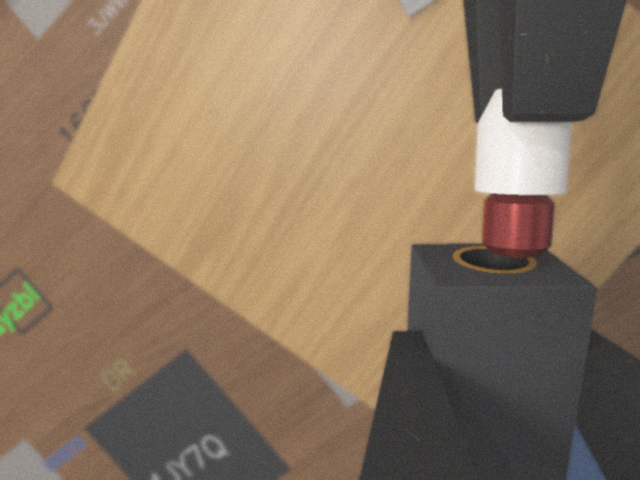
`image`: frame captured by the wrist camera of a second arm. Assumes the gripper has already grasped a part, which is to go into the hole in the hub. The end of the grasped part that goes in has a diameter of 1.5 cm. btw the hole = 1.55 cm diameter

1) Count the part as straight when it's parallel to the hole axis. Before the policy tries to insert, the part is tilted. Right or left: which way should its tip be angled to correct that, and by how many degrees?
Left, 2 degrees

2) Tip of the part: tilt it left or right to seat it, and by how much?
Left by 2°

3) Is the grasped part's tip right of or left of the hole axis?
Right

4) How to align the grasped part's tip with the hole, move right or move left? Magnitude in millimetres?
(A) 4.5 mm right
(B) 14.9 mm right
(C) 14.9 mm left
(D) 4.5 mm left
D

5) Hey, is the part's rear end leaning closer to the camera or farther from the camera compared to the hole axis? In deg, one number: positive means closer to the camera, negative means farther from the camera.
-8

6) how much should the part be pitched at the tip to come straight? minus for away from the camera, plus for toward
-8°

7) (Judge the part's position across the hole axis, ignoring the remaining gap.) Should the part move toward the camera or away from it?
away
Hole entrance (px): (493, 258)
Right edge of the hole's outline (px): (529, 262)
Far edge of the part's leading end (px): (515, 249)
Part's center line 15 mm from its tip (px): (519, 186)
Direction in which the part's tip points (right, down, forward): [0.00, 0.99, 0.17]
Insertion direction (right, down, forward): [0.00, 0.95, 0.30]
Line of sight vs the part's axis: 80°
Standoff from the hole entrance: 2.3 mm
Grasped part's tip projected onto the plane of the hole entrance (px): (514, 262)
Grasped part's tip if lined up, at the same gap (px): (494, 249)
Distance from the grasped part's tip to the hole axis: 4.7 mm
